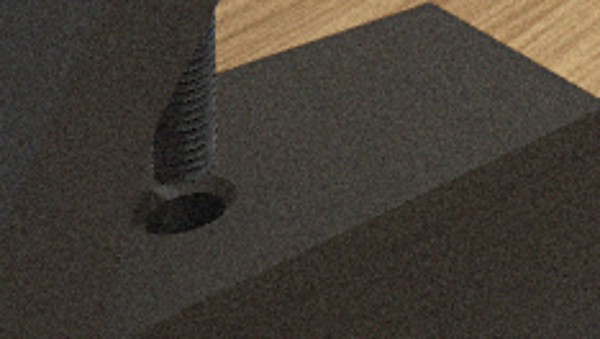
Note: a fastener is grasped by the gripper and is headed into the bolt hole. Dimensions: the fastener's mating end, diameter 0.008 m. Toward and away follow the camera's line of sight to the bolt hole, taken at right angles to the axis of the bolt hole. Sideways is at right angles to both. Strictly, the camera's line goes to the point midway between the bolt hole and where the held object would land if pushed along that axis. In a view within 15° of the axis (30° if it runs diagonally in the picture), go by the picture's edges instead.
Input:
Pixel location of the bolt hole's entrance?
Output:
(185, 203)

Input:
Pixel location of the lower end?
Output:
(185, 169)

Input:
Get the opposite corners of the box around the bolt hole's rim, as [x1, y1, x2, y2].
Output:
[144, 182, 225, 227]

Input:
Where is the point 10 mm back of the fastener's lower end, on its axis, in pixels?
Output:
(184, 94)

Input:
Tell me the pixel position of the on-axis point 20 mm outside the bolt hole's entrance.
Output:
(183, 53)

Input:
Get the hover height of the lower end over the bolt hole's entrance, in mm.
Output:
4.6 mm

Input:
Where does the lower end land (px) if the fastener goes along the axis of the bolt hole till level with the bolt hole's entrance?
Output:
(185, 203)

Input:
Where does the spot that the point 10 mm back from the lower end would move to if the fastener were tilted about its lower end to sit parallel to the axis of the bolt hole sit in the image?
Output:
(184, 94)
